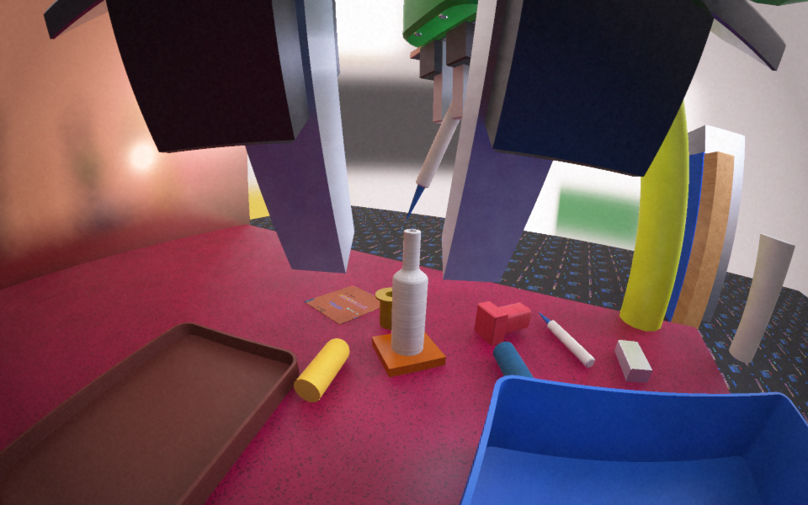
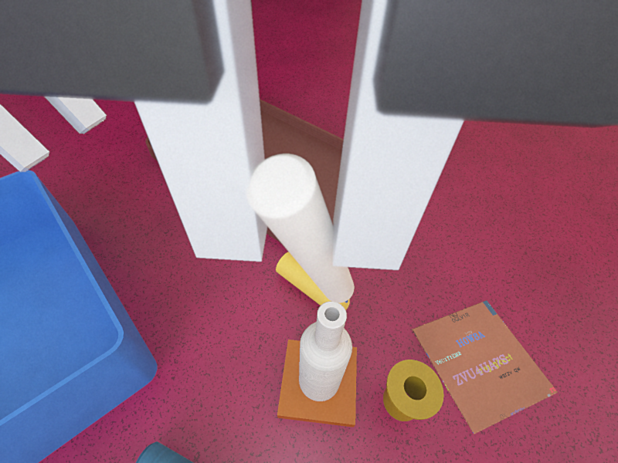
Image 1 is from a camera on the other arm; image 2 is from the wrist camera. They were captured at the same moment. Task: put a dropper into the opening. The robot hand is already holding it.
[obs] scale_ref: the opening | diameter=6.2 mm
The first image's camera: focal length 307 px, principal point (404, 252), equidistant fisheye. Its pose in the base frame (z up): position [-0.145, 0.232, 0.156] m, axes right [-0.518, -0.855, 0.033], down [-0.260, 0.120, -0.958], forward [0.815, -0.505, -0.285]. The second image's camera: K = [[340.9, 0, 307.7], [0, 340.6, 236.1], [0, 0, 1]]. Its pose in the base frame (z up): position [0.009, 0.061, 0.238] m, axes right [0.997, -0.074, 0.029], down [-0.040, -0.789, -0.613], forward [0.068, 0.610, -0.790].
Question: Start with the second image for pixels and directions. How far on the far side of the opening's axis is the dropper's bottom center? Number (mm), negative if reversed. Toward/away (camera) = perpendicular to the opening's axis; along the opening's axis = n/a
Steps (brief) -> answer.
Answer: The second image: bottom at (346, 301), opening at (332, 314)
The first image: bottom at (406, 219), opening at (412, 230)
Let g be the gap along the axis, d the offset away from the second image's camera, and s the offset to the right in the second image
s ≈ 4.5 mm
In the second image it looks 5.9 mm out along the axis: 0.43 g + 0.9 d - 0.03 s = 5.9
In the first image it looks 8.0 mm out along the axis: 0.98 g - 0.05 d + 0.21 s = 8.0
Solving: g = 7.4 mm, d = 3.2 mm
So: 3.2

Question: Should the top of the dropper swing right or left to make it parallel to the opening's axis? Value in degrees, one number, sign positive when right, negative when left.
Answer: 8

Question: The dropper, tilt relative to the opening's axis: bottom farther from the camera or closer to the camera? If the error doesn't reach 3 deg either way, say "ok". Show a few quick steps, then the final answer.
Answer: Bottom at (346, 301)
50 mm back along its center line: (327, 268)
If it were straight, that would be at (368, 217)
The difference has a component of 50.3 px closer to the camera
At about 2.97 px/mm, that's 50.3 / 2.97 = 16.9 mm
Its top leans asin(16.9 / 50) = 20° that way, so its bottom points farther from the camera
So: Farther
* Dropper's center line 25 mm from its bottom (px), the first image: (421, 186)
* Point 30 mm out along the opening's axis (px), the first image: (414, 187)
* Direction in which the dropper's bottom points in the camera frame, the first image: [-0.39, 0.86, 0.33]
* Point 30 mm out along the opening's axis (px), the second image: (339, 275)
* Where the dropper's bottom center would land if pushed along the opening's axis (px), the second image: (344, 309)
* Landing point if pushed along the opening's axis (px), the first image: (406, 229)
